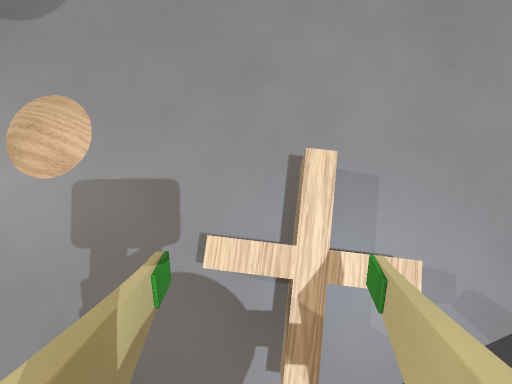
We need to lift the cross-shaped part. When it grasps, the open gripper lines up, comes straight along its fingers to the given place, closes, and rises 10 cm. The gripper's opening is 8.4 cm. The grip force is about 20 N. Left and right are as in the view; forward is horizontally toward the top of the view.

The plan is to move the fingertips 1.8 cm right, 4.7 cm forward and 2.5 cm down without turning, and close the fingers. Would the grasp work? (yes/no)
no

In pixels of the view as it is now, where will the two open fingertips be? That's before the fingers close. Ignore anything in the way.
[221, 171] and [384, 173]

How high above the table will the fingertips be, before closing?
4.7 cm
